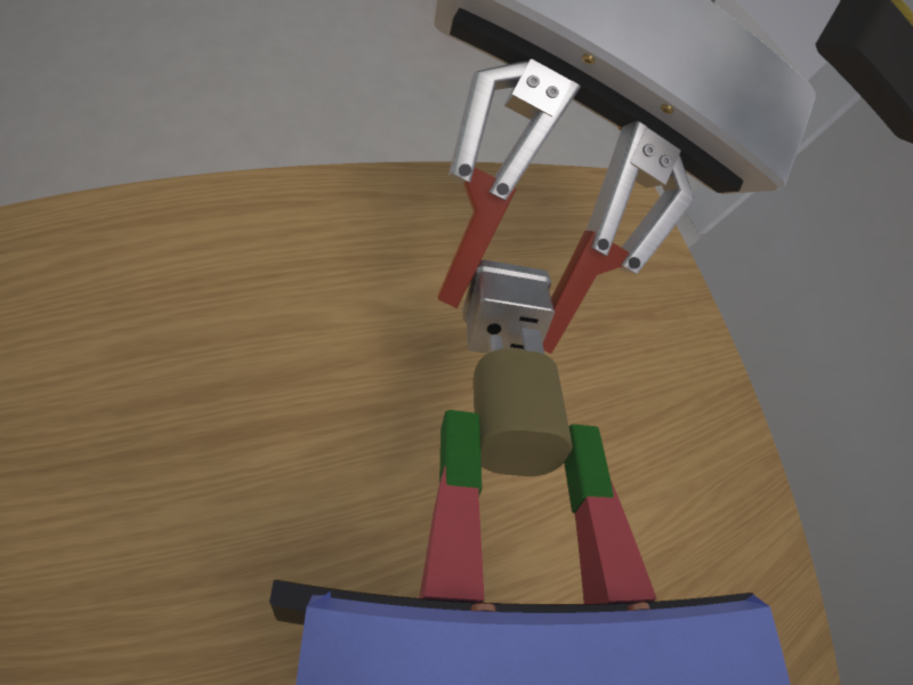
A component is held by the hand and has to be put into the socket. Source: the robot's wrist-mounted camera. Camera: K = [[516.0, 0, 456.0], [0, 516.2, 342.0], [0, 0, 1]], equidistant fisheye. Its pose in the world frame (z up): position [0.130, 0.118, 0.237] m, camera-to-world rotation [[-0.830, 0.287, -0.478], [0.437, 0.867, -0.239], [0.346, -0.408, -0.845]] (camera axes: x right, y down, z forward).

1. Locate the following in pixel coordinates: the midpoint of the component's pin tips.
(511, 341)
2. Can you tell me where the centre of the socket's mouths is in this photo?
(510, 331)
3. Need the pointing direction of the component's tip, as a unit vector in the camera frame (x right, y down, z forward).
[0.00, -0.66, 0.75]
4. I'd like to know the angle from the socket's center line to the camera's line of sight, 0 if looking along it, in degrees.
40.4°
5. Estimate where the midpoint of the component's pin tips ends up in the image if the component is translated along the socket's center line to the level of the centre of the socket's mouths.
(510, 331)
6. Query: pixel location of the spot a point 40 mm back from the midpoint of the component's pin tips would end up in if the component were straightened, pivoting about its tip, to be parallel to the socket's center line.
(521, 432)
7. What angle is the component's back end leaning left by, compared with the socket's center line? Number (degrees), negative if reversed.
0.0
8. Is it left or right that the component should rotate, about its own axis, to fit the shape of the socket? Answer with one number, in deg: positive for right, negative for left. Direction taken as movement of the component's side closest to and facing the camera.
0.0
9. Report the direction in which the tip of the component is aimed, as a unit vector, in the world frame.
[-0.55, -0.75, -0.37]
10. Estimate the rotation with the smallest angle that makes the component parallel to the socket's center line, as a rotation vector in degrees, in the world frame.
[0, 0, 0]
